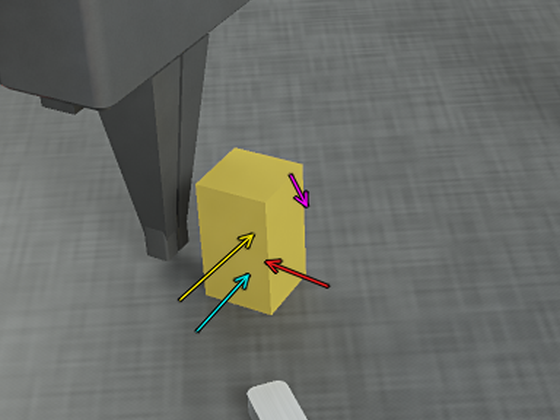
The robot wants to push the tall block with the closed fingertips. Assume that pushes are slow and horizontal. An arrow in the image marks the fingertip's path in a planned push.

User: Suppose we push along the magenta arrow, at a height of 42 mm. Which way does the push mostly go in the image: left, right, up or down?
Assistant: down

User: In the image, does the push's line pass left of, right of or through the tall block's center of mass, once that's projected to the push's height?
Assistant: Right of it

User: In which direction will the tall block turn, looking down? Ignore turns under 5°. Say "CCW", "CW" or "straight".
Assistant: CW
